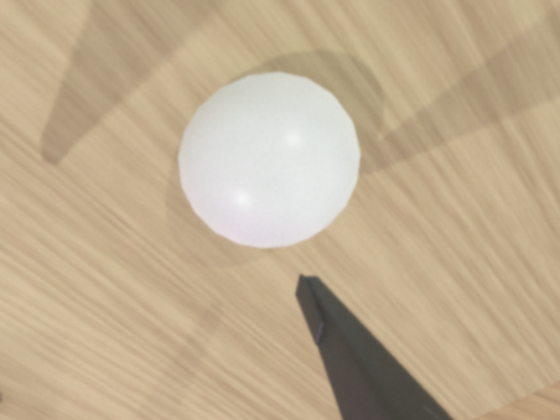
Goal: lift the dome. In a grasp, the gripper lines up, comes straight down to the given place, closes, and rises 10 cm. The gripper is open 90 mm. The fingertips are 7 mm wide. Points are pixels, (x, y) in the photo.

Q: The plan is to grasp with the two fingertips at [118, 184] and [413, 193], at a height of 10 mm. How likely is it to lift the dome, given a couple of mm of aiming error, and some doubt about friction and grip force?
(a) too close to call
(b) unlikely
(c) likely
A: a
